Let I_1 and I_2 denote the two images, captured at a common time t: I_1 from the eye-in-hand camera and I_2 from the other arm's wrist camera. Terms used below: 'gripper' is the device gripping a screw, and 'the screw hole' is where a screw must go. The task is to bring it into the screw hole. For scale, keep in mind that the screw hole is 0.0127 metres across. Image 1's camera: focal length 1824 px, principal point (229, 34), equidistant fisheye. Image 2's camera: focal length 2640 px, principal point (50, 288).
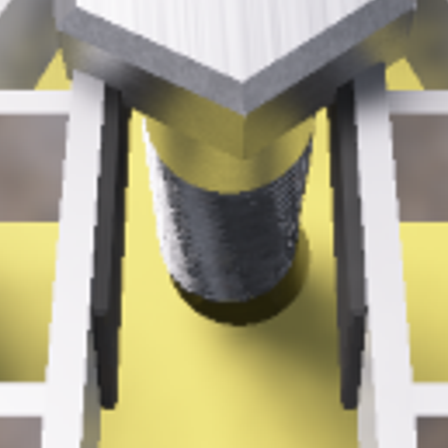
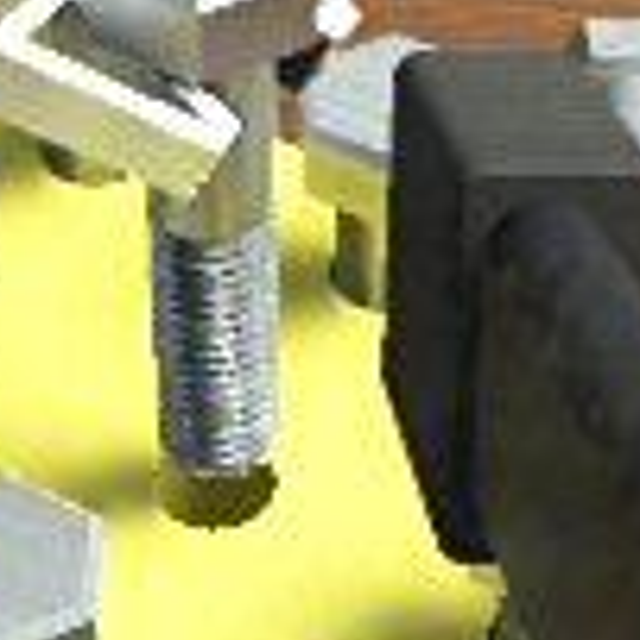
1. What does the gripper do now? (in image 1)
Shift the screw 0.8 mm to the right. Then guide it straight in.
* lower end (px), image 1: (229, 237)
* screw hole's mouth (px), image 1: (238, 256)
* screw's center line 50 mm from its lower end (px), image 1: (229, 15)
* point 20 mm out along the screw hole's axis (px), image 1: (239, 191)
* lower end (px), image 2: (217, 435)
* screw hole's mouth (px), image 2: (214, 482)
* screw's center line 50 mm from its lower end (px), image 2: (207, 50)
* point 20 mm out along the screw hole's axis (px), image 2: (210, 347)
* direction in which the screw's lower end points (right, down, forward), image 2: [0.06, 0.70, 0.72]
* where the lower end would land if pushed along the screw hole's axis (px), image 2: (219, 477)
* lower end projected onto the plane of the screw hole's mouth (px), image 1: (229, 256)
